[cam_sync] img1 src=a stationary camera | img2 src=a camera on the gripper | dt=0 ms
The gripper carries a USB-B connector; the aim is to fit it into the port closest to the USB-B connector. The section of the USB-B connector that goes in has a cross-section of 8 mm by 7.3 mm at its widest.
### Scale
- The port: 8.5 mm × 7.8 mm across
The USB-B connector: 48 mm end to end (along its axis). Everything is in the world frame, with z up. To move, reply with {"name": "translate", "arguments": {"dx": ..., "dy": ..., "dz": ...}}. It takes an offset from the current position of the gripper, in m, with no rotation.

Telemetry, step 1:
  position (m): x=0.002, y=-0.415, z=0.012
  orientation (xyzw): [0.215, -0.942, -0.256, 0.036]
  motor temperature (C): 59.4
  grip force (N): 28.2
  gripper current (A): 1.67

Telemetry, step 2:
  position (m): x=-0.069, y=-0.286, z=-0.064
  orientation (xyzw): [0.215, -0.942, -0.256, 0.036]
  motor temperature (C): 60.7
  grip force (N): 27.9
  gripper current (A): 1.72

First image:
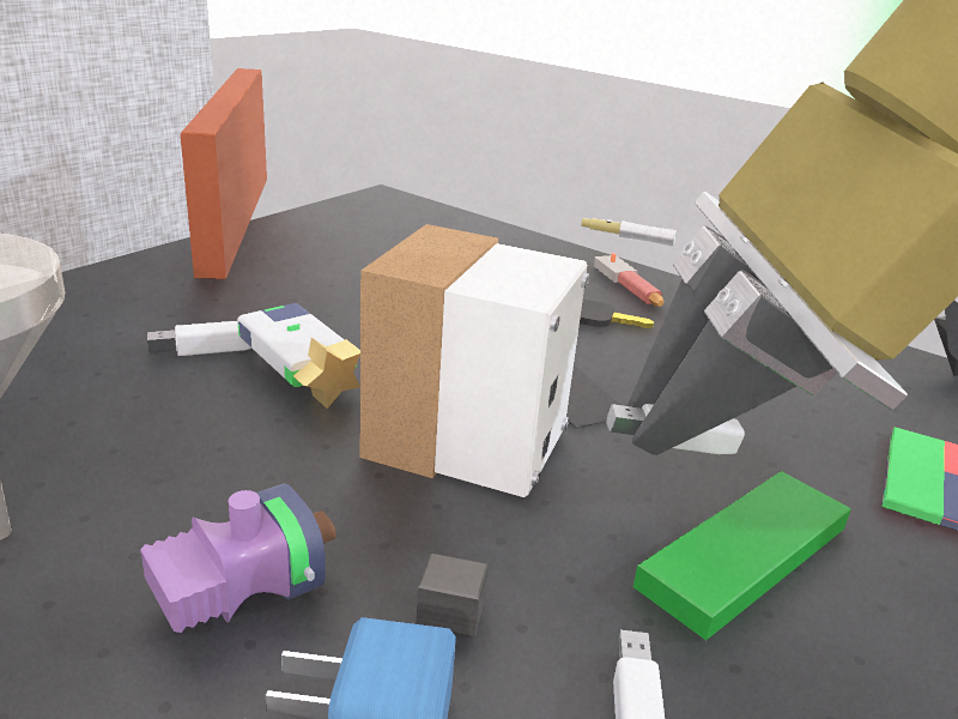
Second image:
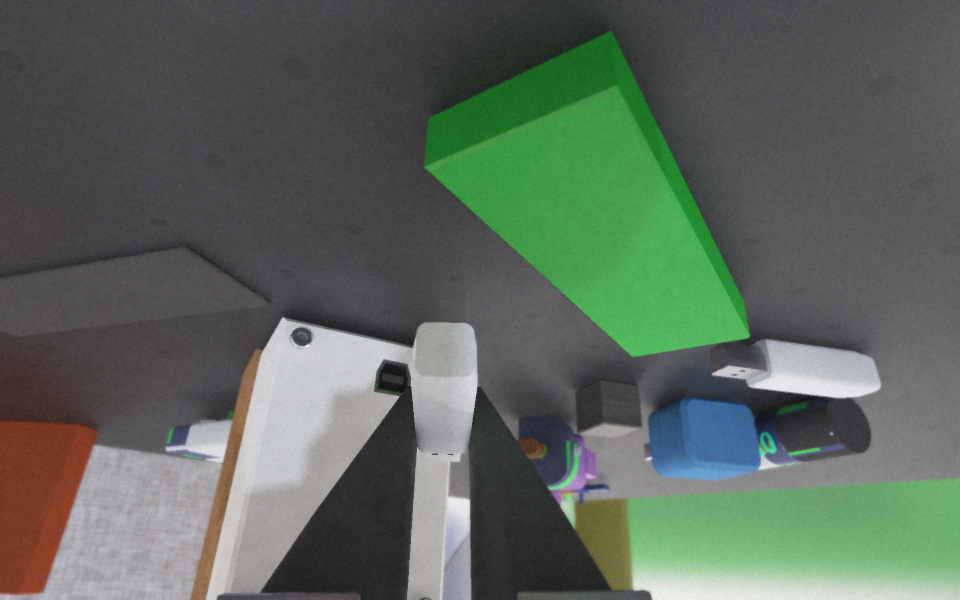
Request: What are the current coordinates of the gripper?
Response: x=-0.069, y=-0.286, z=-0.064
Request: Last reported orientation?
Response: [0.215, -0.942, -0.256, 0.036]
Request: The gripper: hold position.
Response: {"name": "translate", "arguments": {"dx": 0.000, "dy": 0.000, "dz": 0.000}}
